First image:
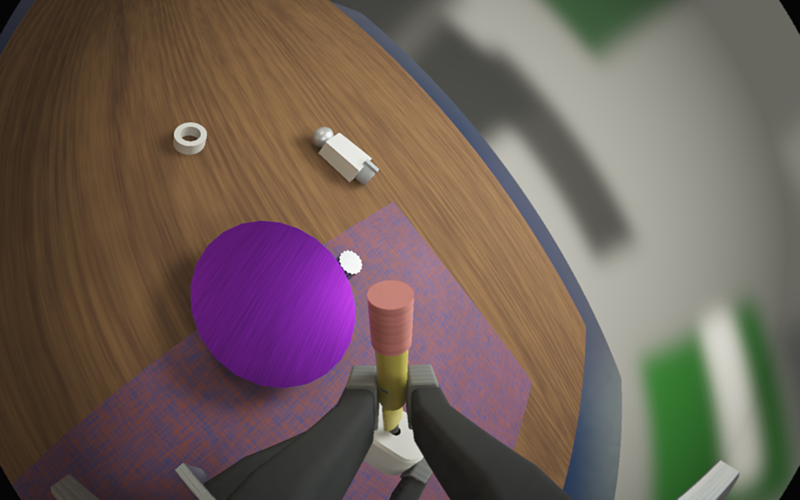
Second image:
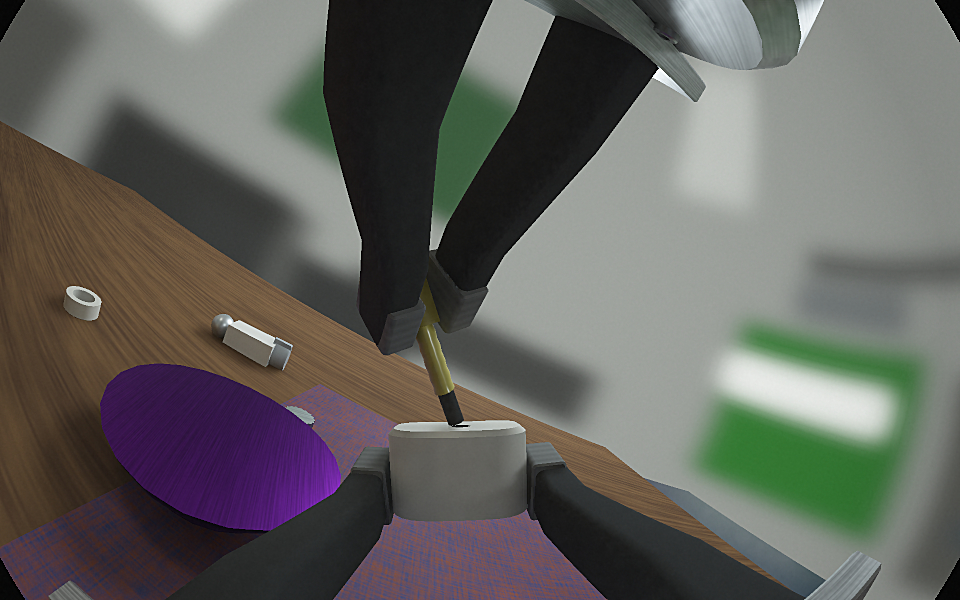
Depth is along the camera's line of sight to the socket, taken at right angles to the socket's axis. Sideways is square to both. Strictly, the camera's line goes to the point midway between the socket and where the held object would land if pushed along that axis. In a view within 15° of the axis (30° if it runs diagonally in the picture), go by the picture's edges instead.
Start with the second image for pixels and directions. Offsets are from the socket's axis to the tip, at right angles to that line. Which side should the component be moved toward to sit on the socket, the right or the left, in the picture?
right

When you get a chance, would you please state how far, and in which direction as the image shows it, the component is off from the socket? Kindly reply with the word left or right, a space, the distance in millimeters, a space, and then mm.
left 1 mm

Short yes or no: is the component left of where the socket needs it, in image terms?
Yes

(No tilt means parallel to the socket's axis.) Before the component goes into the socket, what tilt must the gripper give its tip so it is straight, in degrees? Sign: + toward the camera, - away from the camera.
+11°

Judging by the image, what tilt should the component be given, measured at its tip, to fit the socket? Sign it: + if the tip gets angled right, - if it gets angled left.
-17°

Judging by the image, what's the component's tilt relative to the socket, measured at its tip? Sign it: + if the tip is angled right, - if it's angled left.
17°

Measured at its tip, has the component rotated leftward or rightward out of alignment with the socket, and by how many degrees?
Rightward, 17°
